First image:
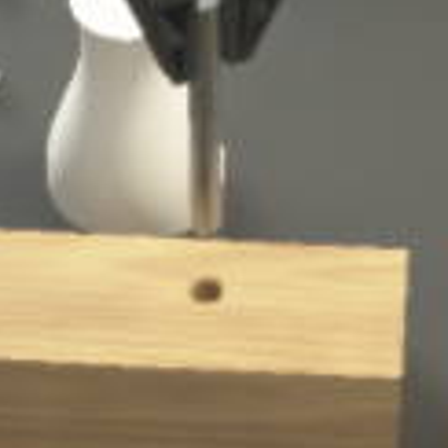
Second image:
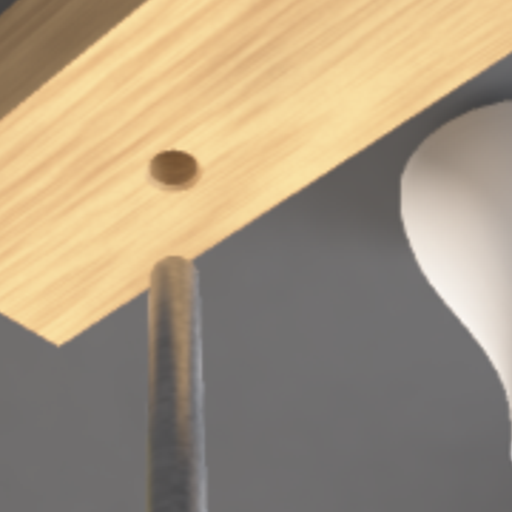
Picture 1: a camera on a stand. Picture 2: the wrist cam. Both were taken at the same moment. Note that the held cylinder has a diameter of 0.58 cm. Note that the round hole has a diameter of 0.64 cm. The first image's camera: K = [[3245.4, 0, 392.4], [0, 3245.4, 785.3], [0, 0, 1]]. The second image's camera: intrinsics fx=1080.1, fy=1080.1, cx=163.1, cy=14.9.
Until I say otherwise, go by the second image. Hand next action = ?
It's lined up and straight, so guide it straight in.
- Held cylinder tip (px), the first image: [206, 231]
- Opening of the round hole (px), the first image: [206, 289]
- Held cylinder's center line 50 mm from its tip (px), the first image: [202, 11]
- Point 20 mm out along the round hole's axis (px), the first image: [204, 208]
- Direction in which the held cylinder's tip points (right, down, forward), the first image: [-0.03, 0.63, 0.78]
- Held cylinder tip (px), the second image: [173, 261]
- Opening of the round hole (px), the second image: [173, 171]
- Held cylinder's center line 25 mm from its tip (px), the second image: [175, 460]
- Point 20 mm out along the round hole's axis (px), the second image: [174, 298]
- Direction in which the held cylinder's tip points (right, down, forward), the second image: [0.00, -0.60, 0.80]
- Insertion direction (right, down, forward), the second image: [0.00, -0.60, 0.80]
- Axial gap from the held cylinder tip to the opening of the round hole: 14.5 mm
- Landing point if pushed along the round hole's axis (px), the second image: [172, 172]
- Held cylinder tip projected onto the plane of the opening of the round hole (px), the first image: [206, 289]
